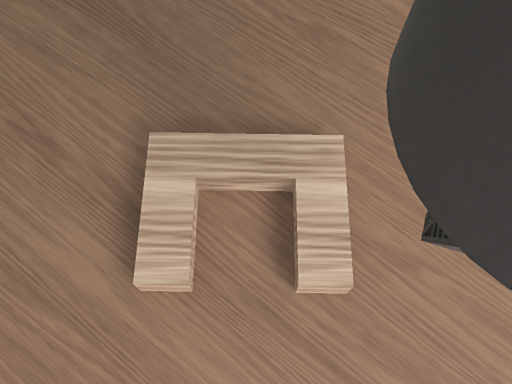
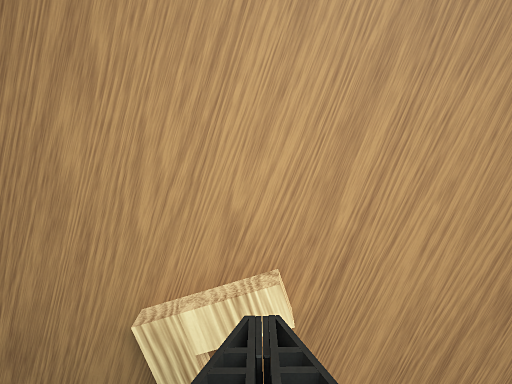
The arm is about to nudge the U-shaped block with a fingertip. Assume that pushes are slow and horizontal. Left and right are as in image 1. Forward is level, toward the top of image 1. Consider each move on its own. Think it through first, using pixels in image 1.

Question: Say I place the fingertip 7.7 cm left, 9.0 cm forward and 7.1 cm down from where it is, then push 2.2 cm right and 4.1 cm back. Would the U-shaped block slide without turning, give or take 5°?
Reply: Center of mass: (245, 198)
Path: (223, 109) to (266, 181)
Looking along the push, its line passes 1.3 cm left of the center of mass.
Pushing on the left turns it clockwise.
Answer: No

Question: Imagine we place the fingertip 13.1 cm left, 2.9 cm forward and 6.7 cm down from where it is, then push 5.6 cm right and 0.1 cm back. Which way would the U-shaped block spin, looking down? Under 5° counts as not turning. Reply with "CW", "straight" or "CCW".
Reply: Center of mass: (245, 198)
Path: (104, 218) to (224, 220)
Looking along the push, its line passes 1.2 cm right of the center of mass.
Pushing on the right turns it counterclockwise.
Answer: CCW

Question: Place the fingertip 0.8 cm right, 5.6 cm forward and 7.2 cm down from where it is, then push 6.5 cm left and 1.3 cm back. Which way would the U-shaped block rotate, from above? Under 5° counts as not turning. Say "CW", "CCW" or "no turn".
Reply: Center of mass: (245, 198)
Path: (393, 172) to (261, 195)
Looking along the push, its line passes 0.1 cm right of the center of mass.
That leaves almost no lever to turn it.
Answer: no turn
